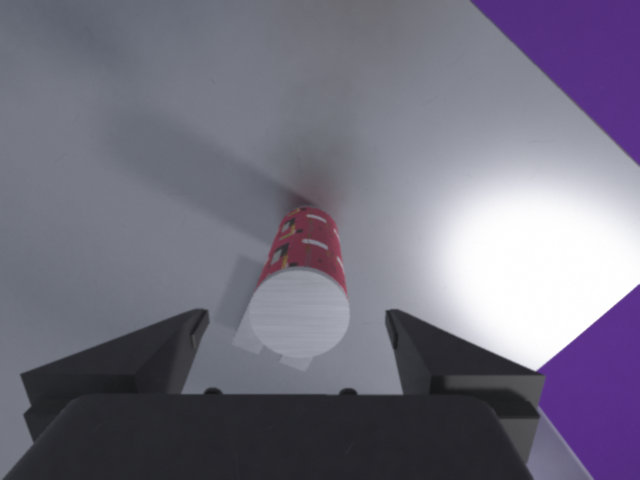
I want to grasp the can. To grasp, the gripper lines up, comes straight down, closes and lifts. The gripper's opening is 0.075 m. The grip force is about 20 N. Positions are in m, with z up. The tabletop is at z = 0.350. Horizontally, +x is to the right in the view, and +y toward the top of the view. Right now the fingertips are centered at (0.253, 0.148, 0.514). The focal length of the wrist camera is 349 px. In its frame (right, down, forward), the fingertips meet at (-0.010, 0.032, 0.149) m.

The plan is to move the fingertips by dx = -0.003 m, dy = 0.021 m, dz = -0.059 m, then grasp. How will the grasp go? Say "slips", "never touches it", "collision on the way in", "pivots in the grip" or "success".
never touches it

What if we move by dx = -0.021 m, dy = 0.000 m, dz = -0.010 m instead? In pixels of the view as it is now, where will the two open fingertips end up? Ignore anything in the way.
(170, 303) and (335, 303)

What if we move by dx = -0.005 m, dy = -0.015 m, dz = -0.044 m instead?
(227, 297) and (361, 297)

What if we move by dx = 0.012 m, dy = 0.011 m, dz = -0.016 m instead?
(242, 277) and (406, 277)

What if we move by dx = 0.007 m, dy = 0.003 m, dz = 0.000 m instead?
(224, 309) and (401, 309)

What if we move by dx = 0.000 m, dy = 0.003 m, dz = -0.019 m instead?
(220, 289) and (378, 290)

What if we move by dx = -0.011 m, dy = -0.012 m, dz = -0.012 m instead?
(195, 324) and (355, 325)

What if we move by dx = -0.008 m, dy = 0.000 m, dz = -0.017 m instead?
(203, 296) and (361, 296)
